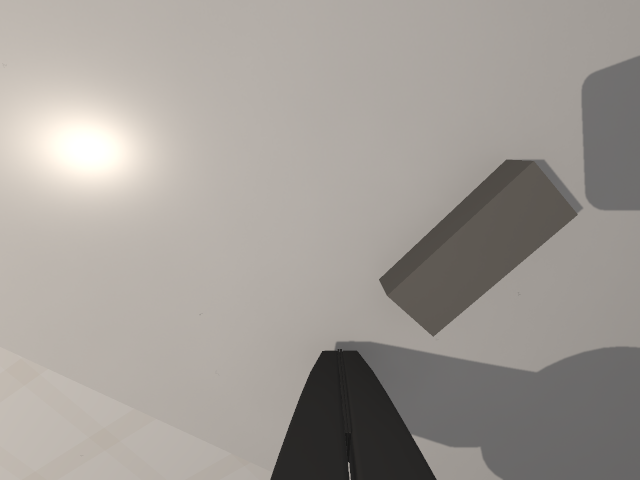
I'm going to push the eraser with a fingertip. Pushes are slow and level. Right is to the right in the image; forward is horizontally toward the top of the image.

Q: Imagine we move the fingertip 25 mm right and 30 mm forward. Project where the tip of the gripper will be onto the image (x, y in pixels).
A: (409, 294)

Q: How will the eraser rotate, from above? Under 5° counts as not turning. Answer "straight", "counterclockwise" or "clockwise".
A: straight
